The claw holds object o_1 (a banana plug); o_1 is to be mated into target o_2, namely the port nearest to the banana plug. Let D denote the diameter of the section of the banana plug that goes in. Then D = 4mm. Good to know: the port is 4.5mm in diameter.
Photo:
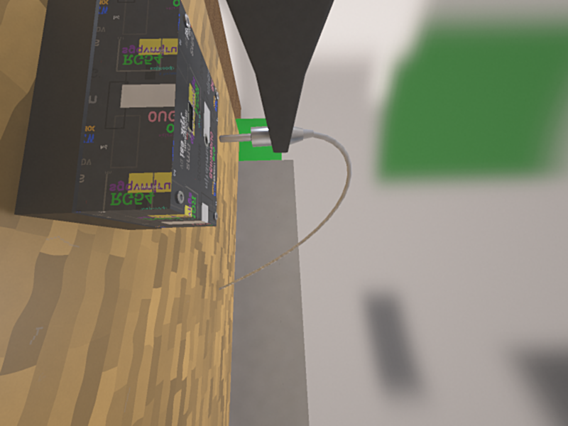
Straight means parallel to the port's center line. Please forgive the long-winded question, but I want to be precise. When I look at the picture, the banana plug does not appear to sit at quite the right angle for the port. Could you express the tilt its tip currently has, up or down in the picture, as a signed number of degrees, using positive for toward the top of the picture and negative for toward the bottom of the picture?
-2°
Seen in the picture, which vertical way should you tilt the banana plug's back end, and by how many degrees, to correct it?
Down, 2°
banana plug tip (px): [219, 139]
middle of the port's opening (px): [206, 140]
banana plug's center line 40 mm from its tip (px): [291, 134]
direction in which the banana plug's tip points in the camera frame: [-1.00, 0.07, -0.04]
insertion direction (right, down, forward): [-1.00, 0.03, -0.02]
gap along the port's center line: 7.4 mm
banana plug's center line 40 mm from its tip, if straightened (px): [291, 137]
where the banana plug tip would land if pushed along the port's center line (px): [206, 139]
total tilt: 2°
